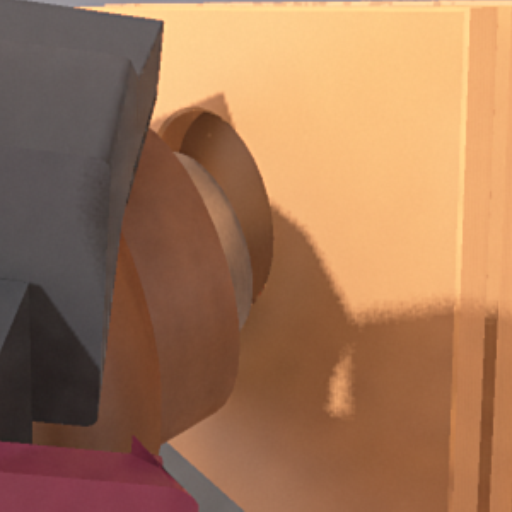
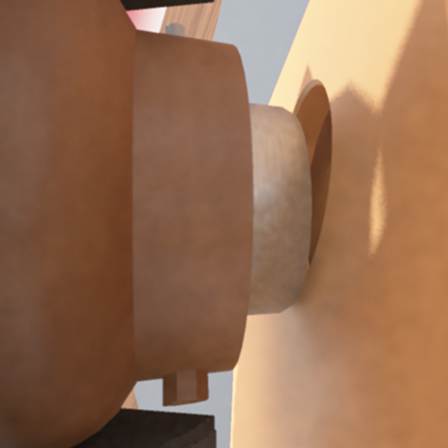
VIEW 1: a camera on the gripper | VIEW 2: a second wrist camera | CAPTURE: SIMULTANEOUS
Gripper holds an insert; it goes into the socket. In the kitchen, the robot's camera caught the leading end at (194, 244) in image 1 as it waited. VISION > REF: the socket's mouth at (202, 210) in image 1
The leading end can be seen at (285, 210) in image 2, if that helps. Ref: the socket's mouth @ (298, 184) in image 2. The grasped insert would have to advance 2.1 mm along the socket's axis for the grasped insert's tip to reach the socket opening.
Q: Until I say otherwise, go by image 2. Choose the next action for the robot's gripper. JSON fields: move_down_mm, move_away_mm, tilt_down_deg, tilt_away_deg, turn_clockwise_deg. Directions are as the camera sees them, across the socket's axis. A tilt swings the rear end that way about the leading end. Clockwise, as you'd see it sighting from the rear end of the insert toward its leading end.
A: {"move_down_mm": -4.1, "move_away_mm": 2.4, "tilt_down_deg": -6, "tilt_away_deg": 1, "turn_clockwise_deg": 0}
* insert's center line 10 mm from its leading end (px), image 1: (135, 267)
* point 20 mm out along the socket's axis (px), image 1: (81, 243)
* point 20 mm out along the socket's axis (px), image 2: (154, 164)
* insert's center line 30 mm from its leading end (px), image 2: (39, 205)
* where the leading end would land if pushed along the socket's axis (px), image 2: (298, 212)
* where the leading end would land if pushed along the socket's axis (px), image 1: (204, 240)

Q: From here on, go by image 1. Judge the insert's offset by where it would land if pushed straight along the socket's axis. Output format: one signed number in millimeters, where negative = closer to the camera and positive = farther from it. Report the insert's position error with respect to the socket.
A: 1.7

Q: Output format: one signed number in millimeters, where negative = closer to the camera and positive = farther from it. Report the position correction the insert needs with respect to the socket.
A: -1.7
